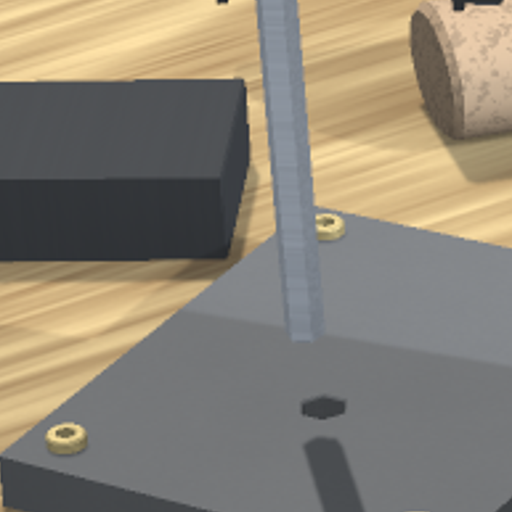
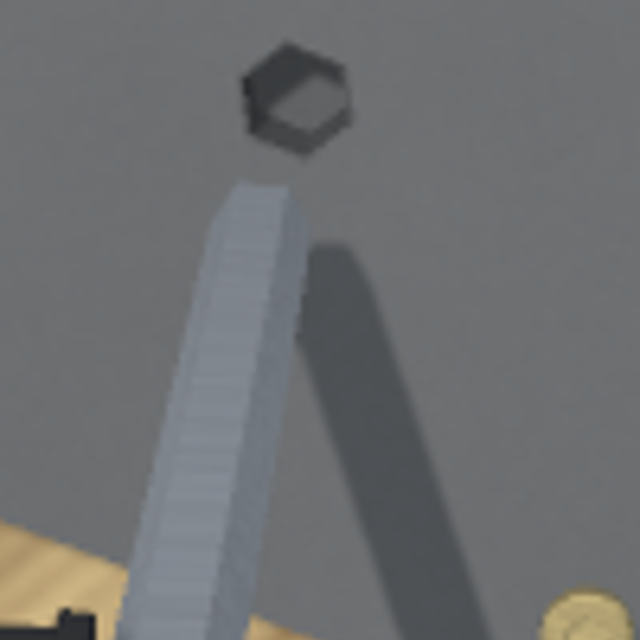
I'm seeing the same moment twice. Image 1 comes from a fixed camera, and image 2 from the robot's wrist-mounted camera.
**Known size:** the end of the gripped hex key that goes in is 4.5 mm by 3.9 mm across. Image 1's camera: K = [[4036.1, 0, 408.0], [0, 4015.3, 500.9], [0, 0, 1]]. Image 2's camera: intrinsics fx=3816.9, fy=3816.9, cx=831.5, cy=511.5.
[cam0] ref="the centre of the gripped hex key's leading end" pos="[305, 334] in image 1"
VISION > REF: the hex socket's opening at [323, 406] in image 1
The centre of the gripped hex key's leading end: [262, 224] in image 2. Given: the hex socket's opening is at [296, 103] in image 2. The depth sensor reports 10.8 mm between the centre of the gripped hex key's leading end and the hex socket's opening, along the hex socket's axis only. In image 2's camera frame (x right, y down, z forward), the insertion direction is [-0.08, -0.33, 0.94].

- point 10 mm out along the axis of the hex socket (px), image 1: [318, 328]
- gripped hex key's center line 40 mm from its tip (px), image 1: [277, 11]
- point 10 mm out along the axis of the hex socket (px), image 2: [283, 154]
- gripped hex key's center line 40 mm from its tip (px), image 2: [186, 607]
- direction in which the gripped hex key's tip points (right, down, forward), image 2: [-0.07, -0.40, 0.91]
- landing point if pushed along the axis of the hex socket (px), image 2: [277, 165]
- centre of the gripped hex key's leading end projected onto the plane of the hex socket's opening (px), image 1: [311, 419]
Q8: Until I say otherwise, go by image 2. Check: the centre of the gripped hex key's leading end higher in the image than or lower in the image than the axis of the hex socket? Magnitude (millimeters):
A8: lower, 3.0 mm
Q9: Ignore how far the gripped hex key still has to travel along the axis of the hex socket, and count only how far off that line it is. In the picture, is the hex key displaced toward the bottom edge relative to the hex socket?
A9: Yes
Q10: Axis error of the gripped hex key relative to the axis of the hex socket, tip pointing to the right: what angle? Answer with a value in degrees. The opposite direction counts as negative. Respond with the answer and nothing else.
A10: 0
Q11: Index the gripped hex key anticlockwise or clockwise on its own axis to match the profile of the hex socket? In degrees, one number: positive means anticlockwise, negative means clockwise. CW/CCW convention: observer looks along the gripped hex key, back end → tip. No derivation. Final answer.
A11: -20
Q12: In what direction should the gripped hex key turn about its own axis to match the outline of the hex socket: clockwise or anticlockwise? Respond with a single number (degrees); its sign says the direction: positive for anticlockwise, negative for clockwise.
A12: -20
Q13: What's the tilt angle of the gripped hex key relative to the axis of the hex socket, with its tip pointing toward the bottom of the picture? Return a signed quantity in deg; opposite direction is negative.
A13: -5
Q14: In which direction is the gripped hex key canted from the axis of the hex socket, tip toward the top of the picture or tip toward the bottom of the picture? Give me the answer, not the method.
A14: up
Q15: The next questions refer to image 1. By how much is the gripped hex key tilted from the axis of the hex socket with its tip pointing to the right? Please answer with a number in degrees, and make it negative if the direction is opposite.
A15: 1
